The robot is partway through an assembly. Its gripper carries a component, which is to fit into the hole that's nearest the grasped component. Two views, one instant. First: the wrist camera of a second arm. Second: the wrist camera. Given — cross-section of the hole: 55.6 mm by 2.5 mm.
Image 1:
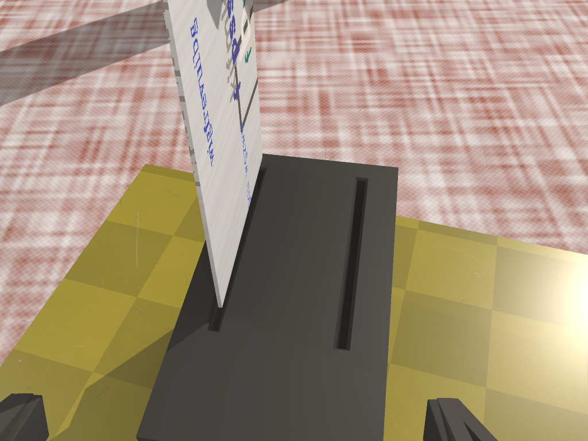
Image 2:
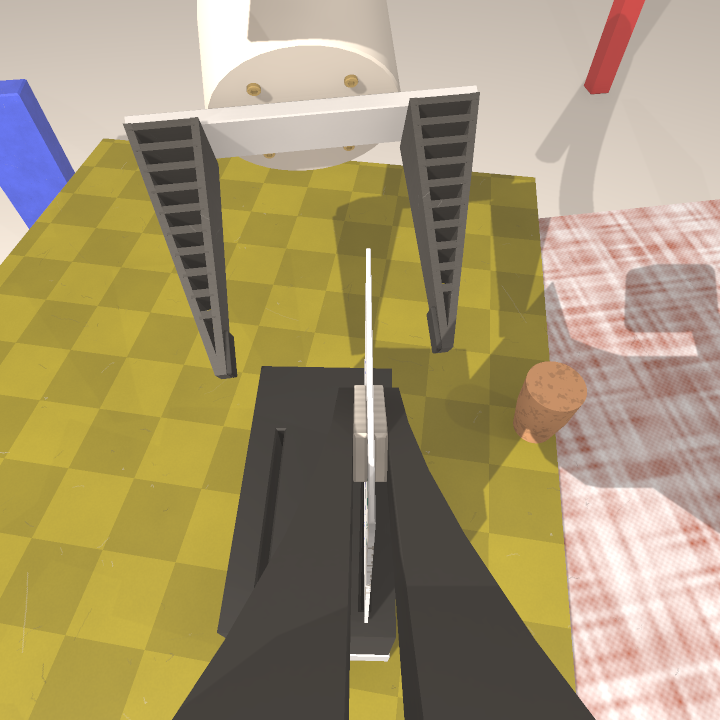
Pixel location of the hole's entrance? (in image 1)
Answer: (239, 238)
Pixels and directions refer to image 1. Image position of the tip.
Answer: (243, 223)
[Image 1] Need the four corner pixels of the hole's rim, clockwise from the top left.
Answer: (256, 168), (264, 168), (217, 330), (206, 328)
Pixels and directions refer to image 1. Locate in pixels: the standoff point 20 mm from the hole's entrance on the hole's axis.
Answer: (232, 183)
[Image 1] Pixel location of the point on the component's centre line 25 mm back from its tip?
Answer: (235, 151)
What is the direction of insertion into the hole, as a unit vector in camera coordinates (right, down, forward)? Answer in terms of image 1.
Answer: [0.01, 0.68, 0.74]
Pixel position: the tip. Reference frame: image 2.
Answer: (365, 524)
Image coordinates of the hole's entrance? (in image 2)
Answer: (366, 511)
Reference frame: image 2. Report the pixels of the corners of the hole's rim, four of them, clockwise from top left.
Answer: (363, 431), (371, 431), (369, 609), (360, 609)
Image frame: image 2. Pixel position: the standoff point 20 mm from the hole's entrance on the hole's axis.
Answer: (366, 487)
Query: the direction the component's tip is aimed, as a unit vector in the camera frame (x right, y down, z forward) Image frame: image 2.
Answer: [0.00, 0.58, 0.81]
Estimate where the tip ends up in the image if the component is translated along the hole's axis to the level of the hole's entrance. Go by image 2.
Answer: (365, 525)
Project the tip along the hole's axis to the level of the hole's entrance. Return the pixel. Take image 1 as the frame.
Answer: (243, 226)
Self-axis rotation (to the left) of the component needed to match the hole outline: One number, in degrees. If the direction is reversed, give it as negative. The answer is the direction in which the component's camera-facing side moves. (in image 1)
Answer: +1
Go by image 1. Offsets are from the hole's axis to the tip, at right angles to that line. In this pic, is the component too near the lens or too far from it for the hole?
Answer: Too far
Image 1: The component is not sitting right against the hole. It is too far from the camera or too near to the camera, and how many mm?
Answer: Too far from the camera, by 4.1 mm.
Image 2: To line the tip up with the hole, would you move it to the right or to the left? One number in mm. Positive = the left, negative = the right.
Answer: -0.1
